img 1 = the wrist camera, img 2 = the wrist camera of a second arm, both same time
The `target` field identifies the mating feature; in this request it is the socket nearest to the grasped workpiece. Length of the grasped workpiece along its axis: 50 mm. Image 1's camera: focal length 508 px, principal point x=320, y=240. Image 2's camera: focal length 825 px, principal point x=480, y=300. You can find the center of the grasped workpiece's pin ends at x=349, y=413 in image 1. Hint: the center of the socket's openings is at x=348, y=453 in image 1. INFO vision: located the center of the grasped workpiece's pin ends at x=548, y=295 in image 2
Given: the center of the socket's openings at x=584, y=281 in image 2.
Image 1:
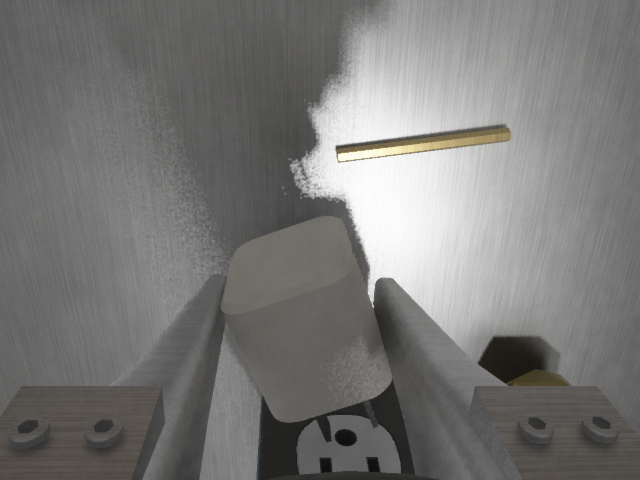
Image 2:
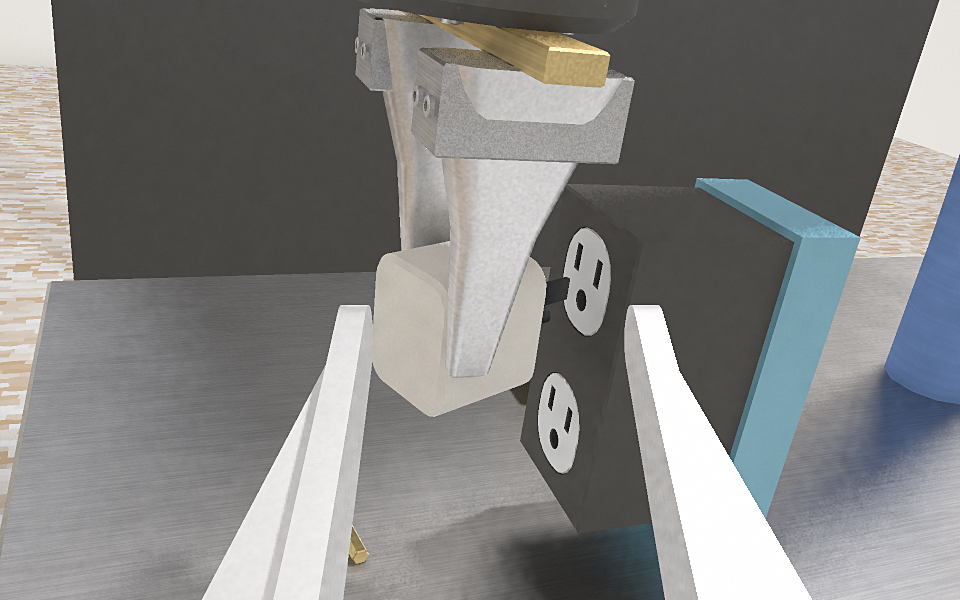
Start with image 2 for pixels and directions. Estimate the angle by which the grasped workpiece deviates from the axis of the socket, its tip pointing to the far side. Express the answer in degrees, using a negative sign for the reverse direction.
+19

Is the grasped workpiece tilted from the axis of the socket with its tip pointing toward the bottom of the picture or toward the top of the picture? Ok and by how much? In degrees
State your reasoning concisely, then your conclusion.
Tip at x=548, y=295
50 mm back along its center line: x=406, y=336
If it were straight, that would be at x=376, y=299
The difference has a component of 35.2 px toward the bottom of the picture
At about 3.92 px/mm, that's 35.2 / 3.92 = 9.0 mm
Its back end leans asin(9.0 / 50) = 10° that way, so its tip points toward the top of the picture
=> 10 deg up

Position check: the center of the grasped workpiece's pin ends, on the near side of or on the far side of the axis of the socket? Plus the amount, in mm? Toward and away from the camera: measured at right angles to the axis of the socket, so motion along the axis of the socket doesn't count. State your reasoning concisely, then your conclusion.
Image 2: tip at x=548, y=295, socket at x=584, y=281
Image 1: tip at x=349, y=413, socket at x=348, y=453
Let g be the gap along the axis, d the offset away from image 2's camera, and s the offset downward in image 2
s ≈ 3.8 mm
In image 2 it looks 10.2 mm out along the axis: 0.89 g + 0.46 d = 10.2
In image 1 it looks -0.8 mm across the axis (right is positive): 0.8 d - 0.59 s = -0.8
Solving: g = 10.5 mm, d = 1.8 mm
=> 1.8 mm to the far side
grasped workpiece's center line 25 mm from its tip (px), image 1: x=319, y=340
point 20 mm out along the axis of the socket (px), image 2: x=520, y=282
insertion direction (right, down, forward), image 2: [0.94, -0.02, 0.34]
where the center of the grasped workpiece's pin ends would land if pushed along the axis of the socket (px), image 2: x=582, y=294
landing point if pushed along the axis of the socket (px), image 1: x=346, y=442

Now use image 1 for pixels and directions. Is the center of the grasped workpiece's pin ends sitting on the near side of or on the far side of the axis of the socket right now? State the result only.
far side

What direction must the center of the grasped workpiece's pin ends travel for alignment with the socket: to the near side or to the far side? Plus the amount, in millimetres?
4.1 mm to the near side
